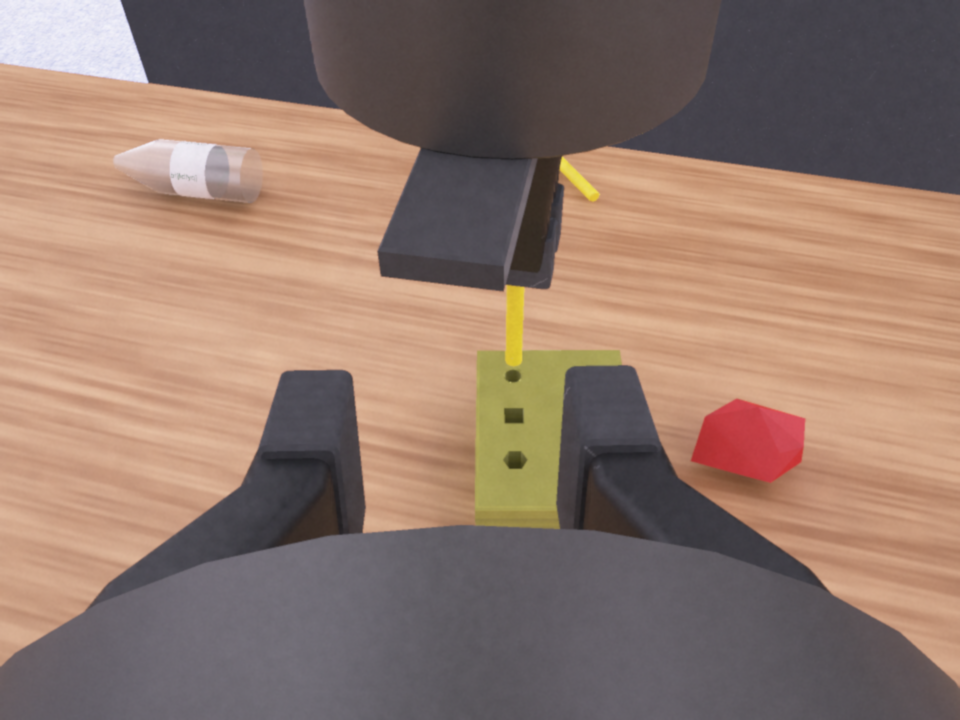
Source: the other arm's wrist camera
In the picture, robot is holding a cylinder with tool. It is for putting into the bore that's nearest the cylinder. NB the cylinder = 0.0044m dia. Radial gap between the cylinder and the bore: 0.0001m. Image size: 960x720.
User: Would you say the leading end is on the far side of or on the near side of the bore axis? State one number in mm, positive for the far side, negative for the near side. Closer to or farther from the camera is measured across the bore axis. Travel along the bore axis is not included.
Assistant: 0.0
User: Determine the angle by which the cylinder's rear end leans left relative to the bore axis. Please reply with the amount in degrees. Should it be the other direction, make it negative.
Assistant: 0
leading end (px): (513, 360)
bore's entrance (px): (513, 374)
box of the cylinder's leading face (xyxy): [505, 355, 521, 367]
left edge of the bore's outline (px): (504, 374)
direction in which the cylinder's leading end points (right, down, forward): [0.01, 0.67, 0.75]
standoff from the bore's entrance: 5.9 mm
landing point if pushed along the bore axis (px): (513, 375)
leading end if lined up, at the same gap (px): (513, 360)
